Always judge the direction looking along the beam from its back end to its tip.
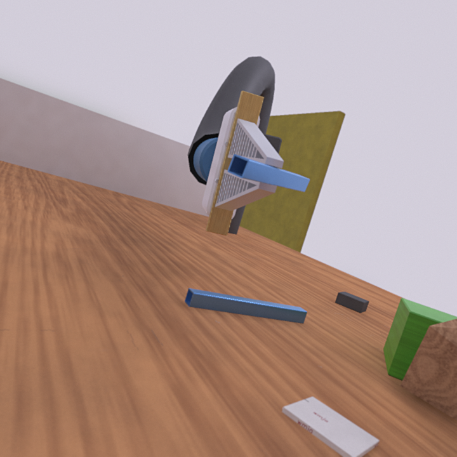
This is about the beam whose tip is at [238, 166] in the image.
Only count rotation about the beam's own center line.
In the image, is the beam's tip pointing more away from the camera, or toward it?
Toward

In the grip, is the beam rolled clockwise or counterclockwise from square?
Counterclockwise
